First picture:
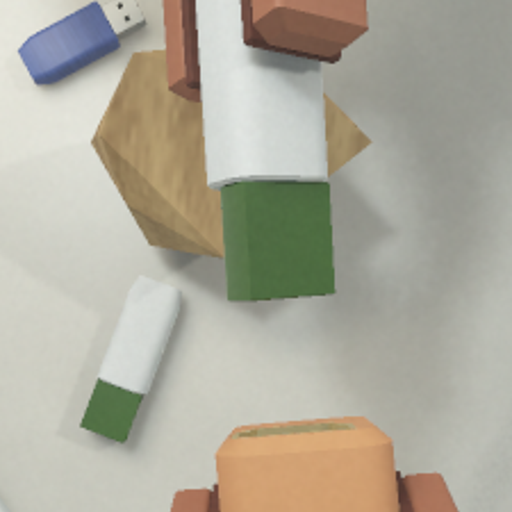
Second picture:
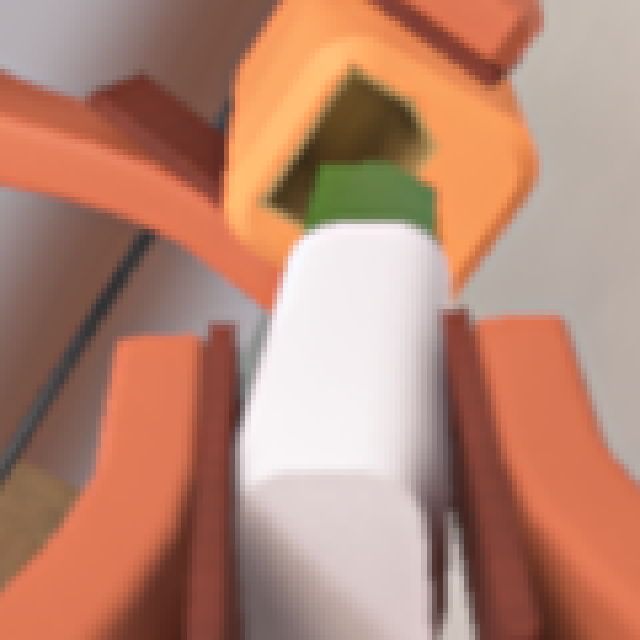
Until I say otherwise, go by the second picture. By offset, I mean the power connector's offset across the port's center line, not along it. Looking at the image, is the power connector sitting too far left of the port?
No
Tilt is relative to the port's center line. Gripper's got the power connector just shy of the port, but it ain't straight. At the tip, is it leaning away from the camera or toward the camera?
Away
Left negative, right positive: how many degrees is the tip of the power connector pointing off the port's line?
5.7°
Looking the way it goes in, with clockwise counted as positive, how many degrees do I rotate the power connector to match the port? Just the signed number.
+36.3
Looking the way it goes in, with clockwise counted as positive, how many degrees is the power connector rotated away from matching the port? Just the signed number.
-36.3
